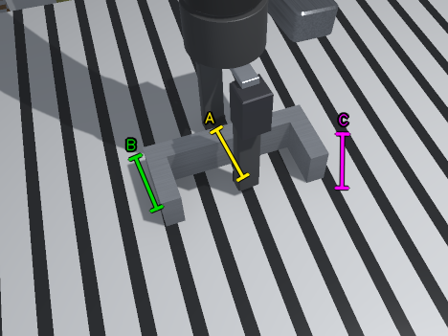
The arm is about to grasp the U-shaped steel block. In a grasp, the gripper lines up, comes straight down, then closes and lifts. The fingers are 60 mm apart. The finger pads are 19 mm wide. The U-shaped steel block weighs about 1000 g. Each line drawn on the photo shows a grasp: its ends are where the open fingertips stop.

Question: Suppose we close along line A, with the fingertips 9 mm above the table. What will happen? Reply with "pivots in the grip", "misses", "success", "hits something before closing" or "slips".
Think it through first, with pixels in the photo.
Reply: Open fingertips: [216, 129] and [242, 177]
Way in: clear.
The fingers overlap it by 26 mm from their tips.
Width at the pads: 17 mm
Once gripped, the pads press on it head-on.
Weight: about 1000 g
Center of mass: [231, 154], 11 mm horizontally from the middle of where it's gripped
The pads can hold that.
Answer: success
